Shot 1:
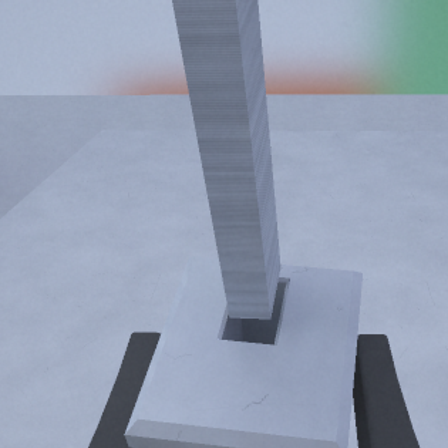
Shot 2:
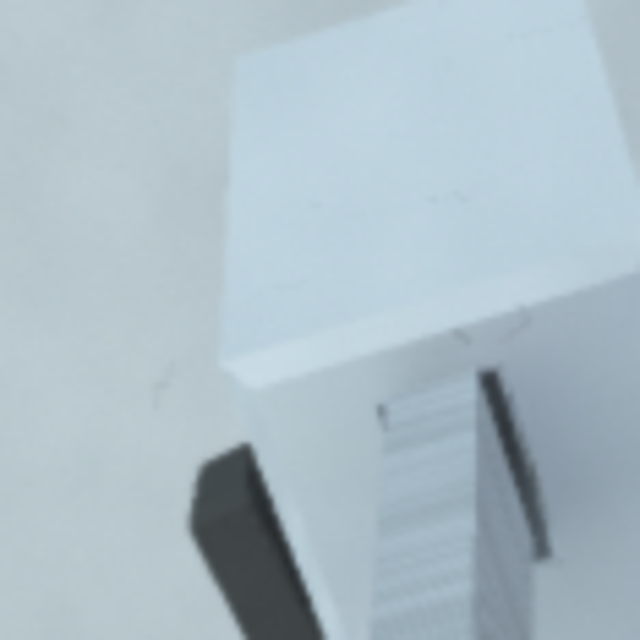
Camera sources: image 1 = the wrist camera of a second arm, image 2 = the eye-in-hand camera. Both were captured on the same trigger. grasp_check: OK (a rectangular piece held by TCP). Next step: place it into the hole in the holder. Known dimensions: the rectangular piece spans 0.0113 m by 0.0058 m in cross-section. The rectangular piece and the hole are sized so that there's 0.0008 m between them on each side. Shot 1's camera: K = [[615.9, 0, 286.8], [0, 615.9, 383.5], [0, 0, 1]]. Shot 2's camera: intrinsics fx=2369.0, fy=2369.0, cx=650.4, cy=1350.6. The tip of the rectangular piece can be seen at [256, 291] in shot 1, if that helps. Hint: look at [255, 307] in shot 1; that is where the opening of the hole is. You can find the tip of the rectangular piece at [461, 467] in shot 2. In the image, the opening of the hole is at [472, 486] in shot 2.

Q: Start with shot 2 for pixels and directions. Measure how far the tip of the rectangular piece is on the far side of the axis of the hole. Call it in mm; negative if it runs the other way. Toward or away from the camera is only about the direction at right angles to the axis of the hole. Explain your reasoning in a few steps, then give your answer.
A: Shot 2: tip at [461, 467], hole at [472, 486]
Shot 1: tip at [256, 291], hole at [255, 307]
Let g be the gap along the axis, d the offset away from shot 2's camera, and s the offset to the right in shot 2
s ≈ -0.5 mm
In shot 2 it looks -1.2 mm out along the axis: 0.42 g + 0.91 d = -1.2
In shot 1 it looks 2.3 mm out along the axis: 0.72 g - 0.64 d - 0.26 s = 2.3
Solving: g = 1.3 mm, d = -1.9 mm
Answer: -1.9
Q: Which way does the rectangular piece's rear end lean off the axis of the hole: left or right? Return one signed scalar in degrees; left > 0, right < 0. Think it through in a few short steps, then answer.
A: Tip at [461, 467]
20 mm back along its center line: [457, 625]
If it were straight, that would be at [478, 620]
The difference has a component of 21.7 px left
At about 17.46 px/mm, that's 21.7 / 17.46 = 1.2 mm
Its rear end leans asin(1.2 / 20) = 3° that way, so its tip points right
Answer: 3
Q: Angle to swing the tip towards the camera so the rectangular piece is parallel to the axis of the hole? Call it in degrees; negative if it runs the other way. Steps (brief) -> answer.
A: Tip at [461, 467]
20 mm back along its center line: [457, 625]
If it were straight, that would be at [478, 620]
The difference has a component of 2.8 px farther from the camera
At about 16.2 px/mm, that's 2.8 / 16.2 = 0.2 mm
Its rear end leans asin(0.2 / 20) = 1° that way, so its tip points closer to the camera
Answer: -1
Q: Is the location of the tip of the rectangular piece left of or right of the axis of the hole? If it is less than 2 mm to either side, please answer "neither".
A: neither
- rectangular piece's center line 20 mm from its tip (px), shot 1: [239, 165]
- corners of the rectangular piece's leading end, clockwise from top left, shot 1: [242, 265], [280, 266], [270, 319], [229, 317]
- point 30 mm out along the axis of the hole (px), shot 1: [244, 102]
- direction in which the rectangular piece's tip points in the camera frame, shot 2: [-0.05, -0.71, 0.70]
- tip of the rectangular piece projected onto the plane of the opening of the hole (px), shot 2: [460, 458]
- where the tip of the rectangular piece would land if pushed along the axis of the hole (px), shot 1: [256, 297]
